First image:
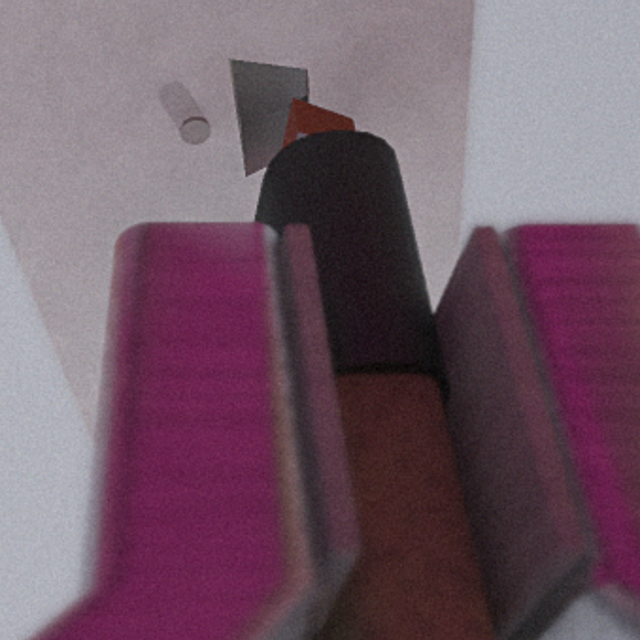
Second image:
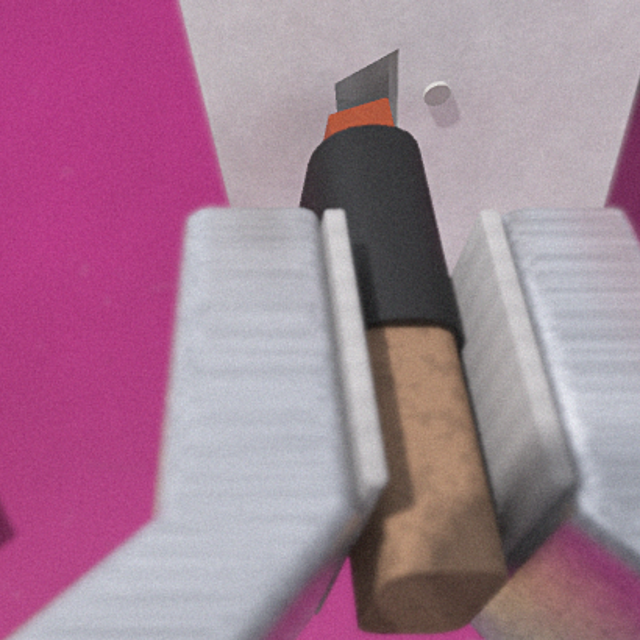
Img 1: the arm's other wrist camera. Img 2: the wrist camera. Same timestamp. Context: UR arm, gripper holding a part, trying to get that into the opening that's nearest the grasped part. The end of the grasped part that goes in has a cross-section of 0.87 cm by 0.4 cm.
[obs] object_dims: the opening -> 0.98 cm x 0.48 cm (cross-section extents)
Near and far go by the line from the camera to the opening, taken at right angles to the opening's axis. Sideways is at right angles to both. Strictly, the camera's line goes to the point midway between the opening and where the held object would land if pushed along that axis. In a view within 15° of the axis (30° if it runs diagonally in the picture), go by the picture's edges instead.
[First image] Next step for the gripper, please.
Swing the part's tail end 2° to the near side, pivoting on its tip. Twist it 15° counterclockwise, as seen from its tail end. Shift the part 2.1 mm left. Then push it straight in.
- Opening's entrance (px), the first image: (273, 114)
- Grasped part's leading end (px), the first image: (311, 150)
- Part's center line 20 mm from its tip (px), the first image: (355, 407)
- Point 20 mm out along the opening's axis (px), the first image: (299, 348)
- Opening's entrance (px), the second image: (367, 106)
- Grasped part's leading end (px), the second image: (347, 142)
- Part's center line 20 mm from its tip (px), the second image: (384, 356)
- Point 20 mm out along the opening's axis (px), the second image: (415, 314)
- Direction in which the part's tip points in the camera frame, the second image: [0.00, -0.85, 0.52]
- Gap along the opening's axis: 3.6 mm
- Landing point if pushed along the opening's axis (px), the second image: (340, 109)
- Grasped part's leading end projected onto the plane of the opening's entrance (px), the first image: (306, 113)
